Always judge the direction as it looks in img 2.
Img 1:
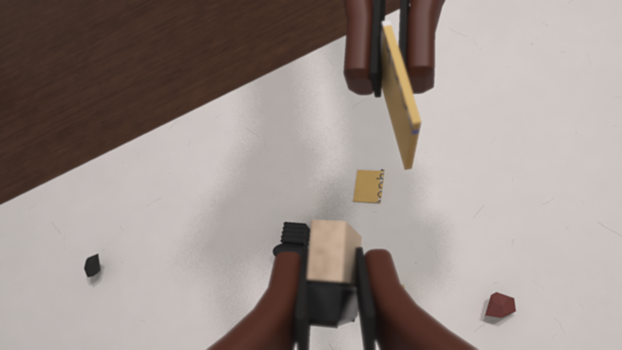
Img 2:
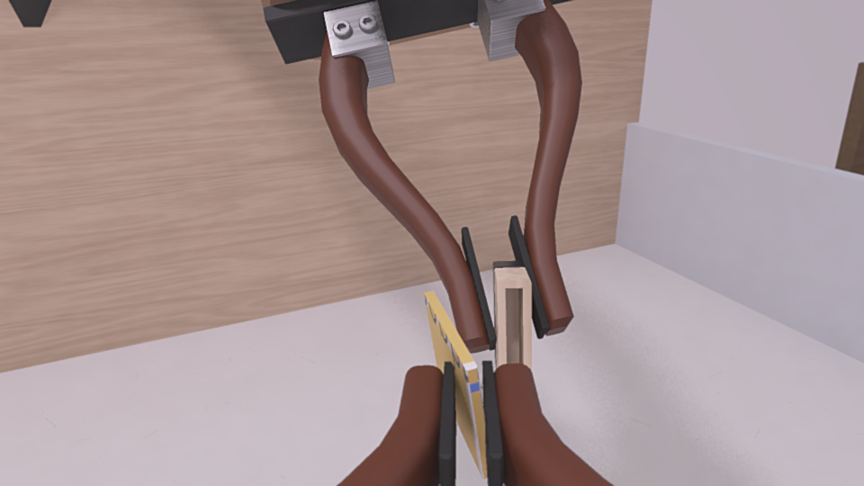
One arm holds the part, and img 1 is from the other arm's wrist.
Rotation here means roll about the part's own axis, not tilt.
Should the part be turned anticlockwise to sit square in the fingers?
No
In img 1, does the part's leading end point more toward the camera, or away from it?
Toward
